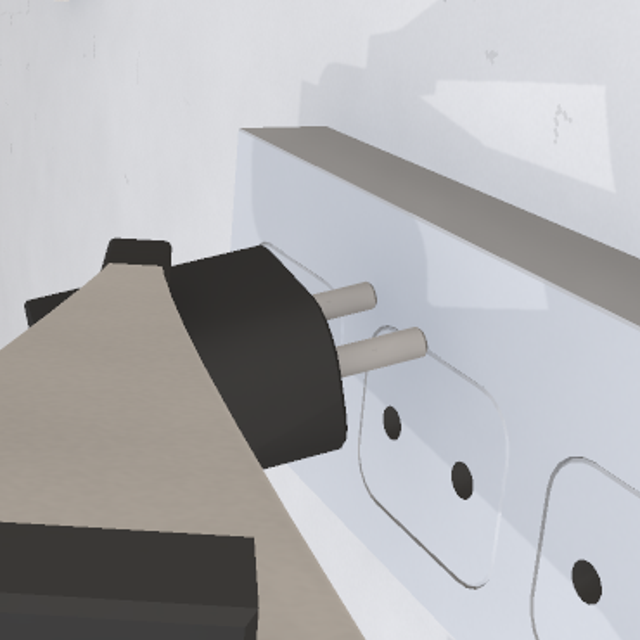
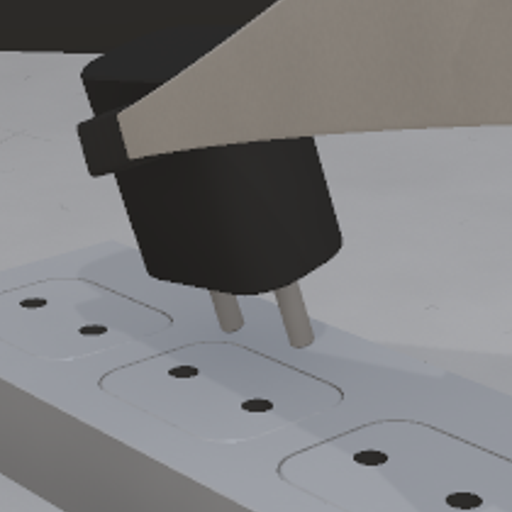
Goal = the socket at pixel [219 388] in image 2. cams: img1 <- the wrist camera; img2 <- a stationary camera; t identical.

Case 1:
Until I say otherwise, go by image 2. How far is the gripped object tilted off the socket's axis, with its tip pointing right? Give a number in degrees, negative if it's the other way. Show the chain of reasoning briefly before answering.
Tip at (267, 335)
50 mm back along its center line: (183, 67)
If it were straight, that would be at (263, 52)
The difference has a component of 80.1 px left
At about 6.11 px/mm, that's 80.1 / 6.11 = 13.1 mm
Its rear end leans asin(13.1 / 50) = 15° that way, so its tip points right
=> 15
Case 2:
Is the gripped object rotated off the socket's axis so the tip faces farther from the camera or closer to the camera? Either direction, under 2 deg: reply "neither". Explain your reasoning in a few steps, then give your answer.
If it were straight, the gripped object would be seen about 68° from end-on
It's seen about 67° from end-on
Its rear end leans 68 - 67 = 1° closer to the camera, so its tip points farther from the camera
=> neither
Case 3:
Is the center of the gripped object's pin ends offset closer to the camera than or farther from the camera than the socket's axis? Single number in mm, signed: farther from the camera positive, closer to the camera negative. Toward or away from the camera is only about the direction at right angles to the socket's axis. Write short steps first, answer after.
Image 2: tip at (267, 335), socket at (219, 388)
Image 1: tip at (396, 316), socket at (425, 450)
Let g be the gap along the axis, d the offset away from image 2's camera, and s the offset to the right in image 2
s ≈ 8.3 mm
In image 2 it looks 9.0 mm out along the axis: 0.92 g + 0.4 d - 0.01 s = 9.0
In image 1 it looks -19.9 mm across the axis (down is positive): -0.94 d - 0.34 s = -19.9
Solving: g = 2.0 mm, d = 18.2 mm
=> 18.2
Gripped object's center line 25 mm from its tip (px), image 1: (236, 356)
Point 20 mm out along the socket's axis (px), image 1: (303, 467)
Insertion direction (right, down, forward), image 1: [0.93, -0.05, 0.35]
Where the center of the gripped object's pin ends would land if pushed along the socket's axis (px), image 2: (267, 345)
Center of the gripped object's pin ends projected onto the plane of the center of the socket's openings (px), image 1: (407, 315)
